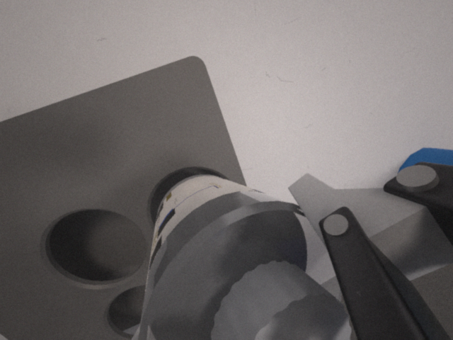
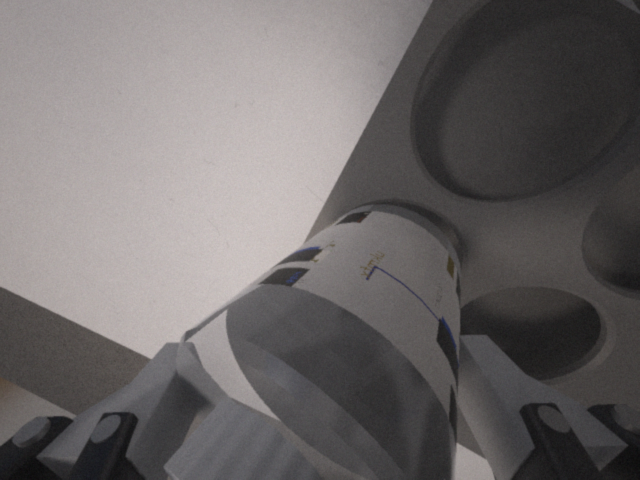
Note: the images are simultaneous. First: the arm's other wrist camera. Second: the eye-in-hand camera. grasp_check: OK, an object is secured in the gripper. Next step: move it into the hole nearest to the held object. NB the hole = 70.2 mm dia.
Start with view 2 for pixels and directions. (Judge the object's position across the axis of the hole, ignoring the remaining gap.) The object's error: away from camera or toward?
Toward the camera.

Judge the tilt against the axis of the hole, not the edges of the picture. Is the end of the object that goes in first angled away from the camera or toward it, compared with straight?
away

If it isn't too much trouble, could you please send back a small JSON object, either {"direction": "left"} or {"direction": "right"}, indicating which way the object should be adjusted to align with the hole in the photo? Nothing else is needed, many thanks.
{"direction": "right"}

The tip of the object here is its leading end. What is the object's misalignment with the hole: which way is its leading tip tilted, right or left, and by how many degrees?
Right, 15.1 degrees
